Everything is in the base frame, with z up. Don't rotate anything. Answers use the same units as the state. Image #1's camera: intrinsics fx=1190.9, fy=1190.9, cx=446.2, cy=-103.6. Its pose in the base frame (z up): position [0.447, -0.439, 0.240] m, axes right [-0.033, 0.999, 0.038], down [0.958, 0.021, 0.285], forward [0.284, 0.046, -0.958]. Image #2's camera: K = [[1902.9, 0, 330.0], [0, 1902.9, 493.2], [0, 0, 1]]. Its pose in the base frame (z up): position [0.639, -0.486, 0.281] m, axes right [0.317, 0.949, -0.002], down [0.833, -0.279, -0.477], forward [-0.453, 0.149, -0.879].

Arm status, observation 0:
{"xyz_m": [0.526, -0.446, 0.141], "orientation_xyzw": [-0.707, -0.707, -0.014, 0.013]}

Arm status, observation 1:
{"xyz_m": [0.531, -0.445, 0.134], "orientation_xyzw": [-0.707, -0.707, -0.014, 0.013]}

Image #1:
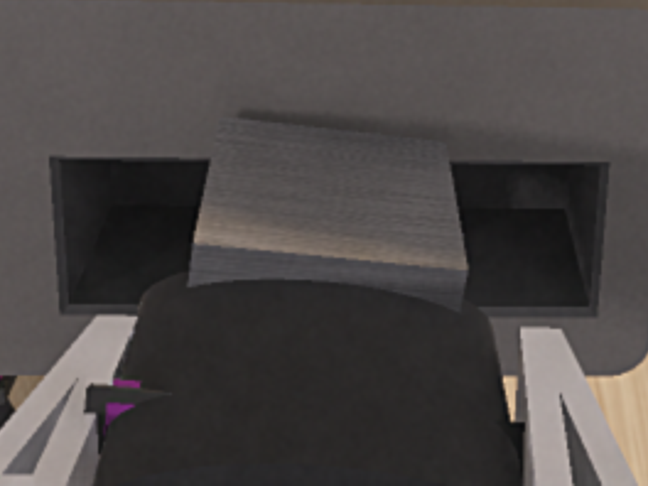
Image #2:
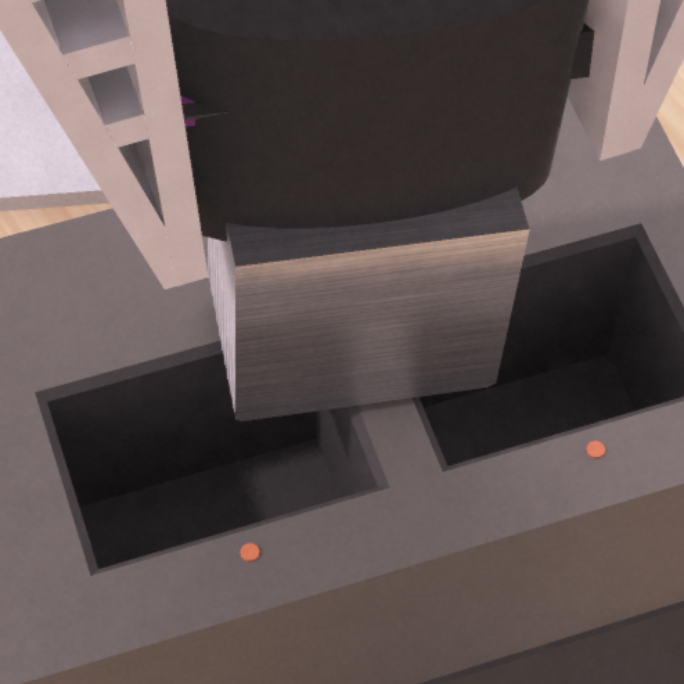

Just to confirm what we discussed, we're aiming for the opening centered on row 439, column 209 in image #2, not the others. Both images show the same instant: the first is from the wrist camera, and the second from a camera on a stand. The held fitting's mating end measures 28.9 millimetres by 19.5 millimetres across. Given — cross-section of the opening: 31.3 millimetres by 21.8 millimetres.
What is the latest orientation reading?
[-0.707, -0.707, -0.014, 0.013]

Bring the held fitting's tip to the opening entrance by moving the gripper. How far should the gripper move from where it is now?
[0.008, -0.019, -0.001]
